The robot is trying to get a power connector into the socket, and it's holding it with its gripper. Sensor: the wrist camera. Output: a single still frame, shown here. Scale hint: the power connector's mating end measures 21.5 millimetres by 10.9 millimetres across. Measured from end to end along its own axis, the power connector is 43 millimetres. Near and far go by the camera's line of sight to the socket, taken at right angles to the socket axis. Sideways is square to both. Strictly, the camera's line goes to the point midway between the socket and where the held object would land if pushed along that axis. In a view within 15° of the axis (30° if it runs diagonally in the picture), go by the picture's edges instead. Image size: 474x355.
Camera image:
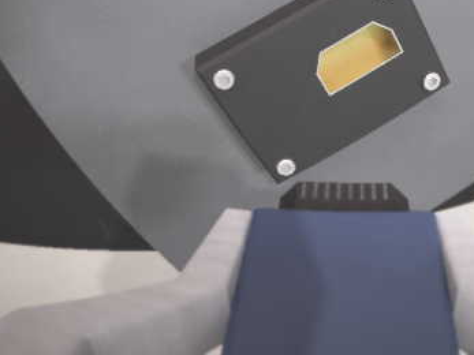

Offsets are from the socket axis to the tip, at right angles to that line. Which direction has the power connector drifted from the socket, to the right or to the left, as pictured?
It has drifted to the left.
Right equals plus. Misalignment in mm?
-18.4 mm
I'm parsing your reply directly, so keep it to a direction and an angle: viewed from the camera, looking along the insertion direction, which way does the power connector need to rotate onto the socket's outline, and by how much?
counterclockwise 27°
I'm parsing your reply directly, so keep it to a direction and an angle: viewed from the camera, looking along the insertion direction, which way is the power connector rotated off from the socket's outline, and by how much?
clockwise 27°
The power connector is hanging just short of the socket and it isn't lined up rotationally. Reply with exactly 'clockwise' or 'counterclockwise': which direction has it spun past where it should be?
clockwise
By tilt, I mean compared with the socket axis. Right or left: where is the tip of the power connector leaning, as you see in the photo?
right
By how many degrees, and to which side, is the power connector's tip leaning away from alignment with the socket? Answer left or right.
18 degrees, right
